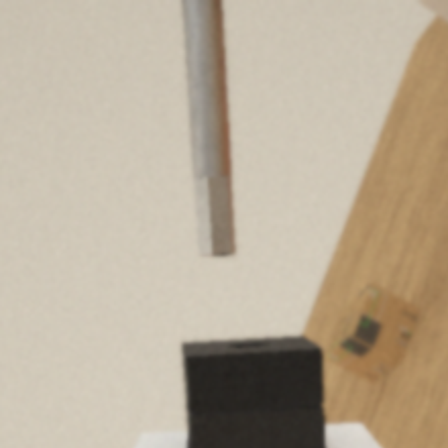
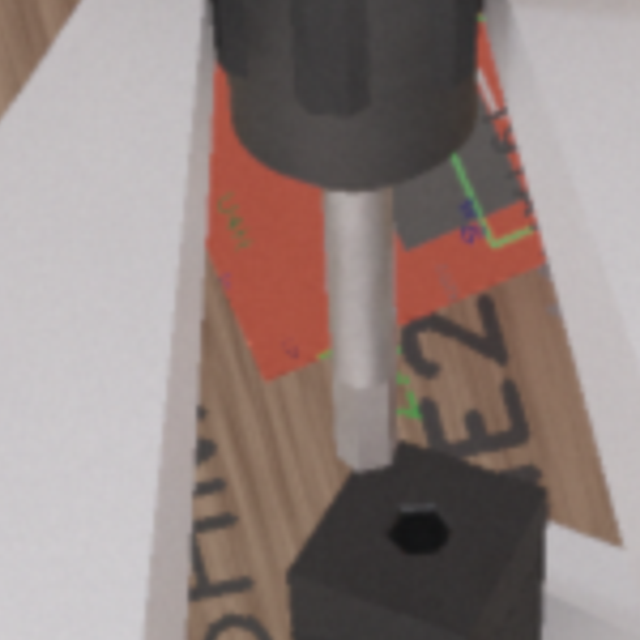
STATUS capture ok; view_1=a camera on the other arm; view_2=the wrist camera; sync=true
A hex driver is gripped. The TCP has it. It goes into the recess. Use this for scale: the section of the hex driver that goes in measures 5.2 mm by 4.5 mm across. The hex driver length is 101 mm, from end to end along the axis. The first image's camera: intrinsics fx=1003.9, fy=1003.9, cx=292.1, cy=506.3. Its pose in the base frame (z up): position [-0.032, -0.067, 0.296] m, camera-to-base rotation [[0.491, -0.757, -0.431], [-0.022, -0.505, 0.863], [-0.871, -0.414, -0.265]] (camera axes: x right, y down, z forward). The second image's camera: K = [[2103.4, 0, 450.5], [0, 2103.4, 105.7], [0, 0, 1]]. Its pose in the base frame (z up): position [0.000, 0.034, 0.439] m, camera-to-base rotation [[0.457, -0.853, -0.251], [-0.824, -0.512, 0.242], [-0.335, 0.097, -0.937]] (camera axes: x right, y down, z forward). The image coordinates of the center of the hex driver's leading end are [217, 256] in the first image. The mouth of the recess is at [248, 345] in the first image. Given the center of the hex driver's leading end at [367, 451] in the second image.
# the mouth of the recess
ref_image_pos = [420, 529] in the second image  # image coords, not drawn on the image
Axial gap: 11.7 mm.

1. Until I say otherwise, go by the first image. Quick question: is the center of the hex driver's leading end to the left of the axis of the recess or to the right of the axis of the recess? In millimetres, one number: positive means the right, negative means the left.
-3.5

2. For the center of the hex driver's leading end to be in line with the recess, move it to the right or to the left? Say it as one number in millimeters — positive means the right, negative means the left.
3.5

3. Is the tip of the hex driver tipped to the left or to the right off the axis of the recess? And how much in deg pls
0 degrees

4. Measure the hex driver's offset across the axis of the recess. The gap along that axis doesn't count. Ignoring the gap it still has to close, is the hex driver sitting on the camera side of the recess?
No

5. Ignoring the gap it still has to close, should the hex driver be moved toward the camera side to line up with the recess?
Yes

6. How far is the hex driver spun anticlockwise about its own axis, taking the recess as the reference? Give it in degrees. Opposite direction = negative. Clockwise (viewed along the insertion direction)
11

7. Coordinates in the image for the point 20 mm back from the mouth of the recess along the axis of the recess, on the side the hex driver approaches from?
[240, 189]

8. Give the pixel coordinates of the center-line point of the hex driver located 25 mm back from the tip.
[205, 54]

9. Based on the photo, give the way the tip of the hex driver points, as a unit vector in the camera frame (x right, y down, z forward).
[0.04, 0.96, 0.27]

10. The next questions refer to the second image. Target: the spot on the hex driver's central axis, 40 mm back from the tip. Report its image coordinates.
[352, 60]

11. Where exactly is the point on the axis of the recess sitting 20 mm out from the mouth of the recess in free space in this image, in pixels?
[417, 364]

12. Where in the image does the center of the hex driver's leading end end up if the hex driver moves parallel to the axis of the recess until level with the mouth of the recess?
[371, 544]

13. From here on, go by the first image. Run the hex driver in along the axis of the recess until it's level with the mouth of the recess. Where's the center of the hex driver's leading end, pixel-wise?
[222, 343]

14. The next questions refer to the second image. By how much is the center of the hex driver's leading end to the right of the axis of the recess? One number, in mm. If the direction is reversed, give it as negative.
-4.2
